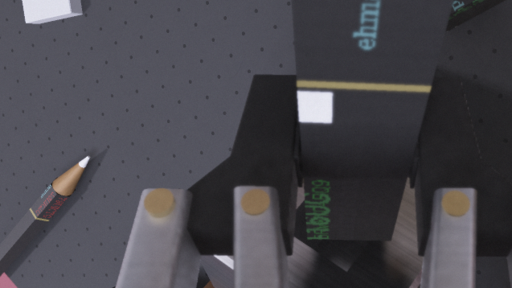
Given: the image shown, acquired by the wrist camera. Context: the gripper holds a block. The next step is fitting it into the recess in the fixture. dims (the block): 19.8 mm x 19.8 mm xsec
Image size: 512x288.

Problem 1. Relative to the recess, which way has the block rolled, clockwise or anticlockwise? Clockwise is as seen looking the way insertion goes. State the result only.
anticlockwise
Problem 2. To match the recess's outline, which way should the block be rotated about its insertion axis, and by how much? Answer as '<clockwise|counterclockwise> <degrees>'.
clockwise 35
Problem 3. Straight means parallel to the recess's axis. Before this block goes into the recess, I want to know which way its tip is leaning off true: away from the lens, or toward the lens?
Away from the lens
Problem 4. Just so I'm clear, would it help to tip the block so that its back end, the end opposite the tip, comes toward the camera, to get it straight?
No
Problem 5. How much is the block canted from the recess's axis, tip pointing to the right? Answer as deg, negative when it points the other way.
-2
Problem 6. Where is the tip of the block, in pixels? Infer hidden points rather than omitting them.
(350, 202)
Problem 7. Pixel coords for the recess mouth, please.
(337, 218)
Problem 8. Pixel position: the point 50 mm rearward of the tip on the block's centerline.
(360, 77)
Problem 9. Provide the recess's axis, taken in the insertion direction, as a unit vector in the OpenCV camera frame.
[-0.04, 0.58, 0.82]
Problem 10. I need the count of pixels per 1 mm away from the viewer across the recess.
3.5
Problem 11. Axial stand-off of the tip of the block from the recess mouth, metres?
0.009 m
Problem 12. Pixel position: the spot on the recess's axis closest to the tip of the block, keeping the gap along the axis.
(336, 202)
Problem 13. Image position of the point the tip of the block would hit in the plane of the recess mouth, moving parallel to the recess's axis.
(350, 218)
